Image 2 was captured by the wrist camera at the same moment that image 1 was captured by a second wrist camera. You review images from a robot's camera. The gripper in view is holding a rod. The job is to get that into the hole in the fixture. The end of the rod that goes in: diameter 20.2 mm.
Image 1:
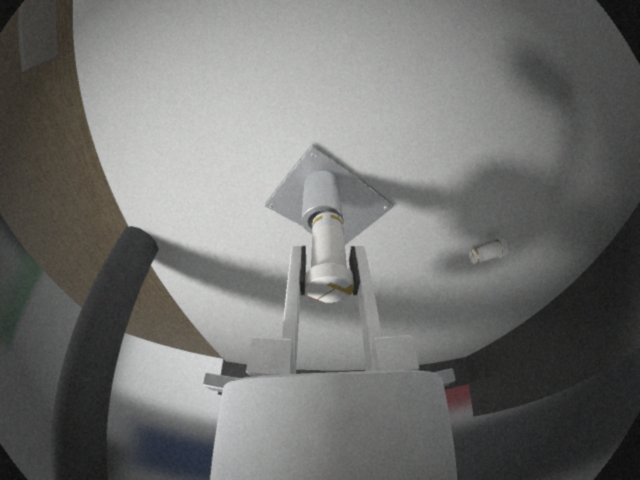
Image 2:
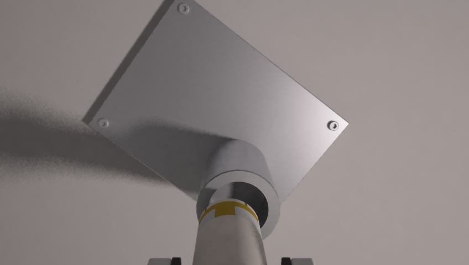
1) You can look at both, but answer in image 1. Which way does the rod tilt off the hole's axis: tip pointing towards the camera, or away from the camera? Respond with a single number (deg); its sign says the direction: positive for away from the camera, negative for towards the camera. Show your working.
If it were straight, the rod would be seen about 43° from end-on
It's seen about 42° from end-on
Its rear end leans 43 - 42 = 1° towards the camera, so its tip points away from the camera
Answer: 1
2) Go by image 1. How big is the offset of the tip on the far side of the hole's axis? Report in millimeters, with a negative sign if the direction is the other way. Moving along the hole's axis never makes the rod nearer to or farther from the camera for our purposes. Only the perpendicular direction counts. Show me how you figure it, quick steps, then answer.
Image 1: tip at x=327, y=222, hole at x=322, y=222
Image 2: tip at x=228, y=224, hole at x=238, y=210
Let g be the gap along the axis, d the offset away from image 1's camera, and s the offset to the right in image 1
s ≈ 3.4 mm
In image 1 it looks 0.3 mm out along the axis: 0.68 g + 0.73 d - 0.01 s = 0.3
In image 2 it looks 4.6 mm out along the axis: 0.41 g - 0.91 d + 0.01 s = 4.6
Solving: g = 4.0 mm, d = -3.2 mm
Answer: -3.2
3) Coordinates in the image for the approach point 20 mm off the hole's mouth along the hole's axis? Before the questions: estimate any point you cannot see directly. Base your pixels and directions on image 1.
x=323, y=243
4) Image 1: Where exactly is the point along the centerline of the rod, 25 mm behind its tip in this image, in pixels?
x=328, y=250
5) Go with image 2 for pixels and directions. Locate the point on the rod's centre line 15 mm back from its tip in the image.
x=229, y=248
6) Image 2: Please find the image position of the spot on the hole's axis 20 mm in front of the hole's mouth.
x=239, y=238
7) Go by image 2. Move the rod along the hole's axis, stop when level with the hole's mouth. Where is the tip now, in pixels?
x=228, y=219
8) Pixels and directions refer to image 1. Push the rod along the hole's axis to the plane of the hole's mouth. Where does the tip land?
x=327, y=218
